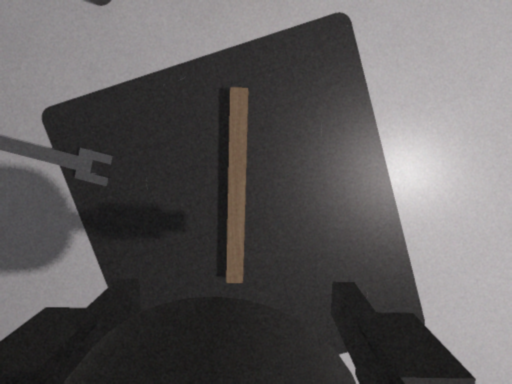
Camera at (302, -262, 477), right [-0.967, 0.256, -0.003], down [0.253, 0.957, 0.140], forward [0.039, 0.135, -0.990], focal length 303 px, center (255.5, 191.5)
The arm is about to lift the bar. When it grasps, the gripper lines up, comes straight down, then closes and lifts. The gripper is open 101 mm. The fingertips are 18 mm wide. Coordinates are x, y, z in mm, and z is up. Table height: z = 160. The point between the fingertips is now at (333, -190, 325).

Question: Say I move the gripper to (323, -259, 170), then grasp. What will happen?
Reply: It's held firmly, and lifts cleanly.

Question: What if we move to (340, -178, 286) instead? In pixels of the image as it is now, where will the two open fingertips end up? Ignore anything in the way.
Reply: (158, 284) and (309, 287)

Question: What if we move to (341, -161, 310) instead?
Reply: (152, 329) and (322, 332)

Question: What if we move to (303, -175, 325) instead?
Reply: (202, 306) and (391, 309)

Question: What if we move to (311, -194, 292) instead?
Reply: (191, 255) and (350, 258)
